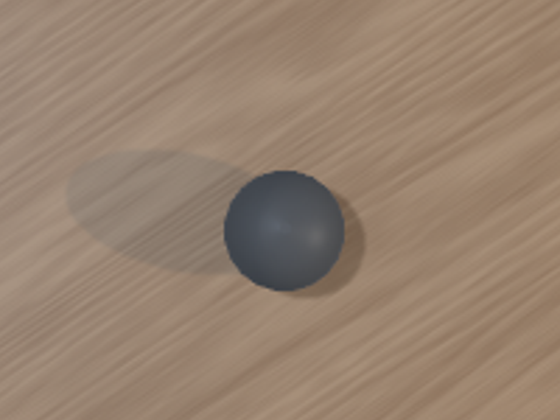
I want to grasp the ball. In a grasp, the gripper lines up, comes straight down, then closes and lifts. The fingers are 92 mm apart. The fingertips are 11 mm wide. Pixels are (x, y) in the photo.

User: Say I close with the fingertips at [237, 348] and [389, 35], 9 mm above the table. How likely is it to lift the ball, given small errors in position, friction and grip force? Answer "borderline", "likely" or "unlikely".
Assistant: likely
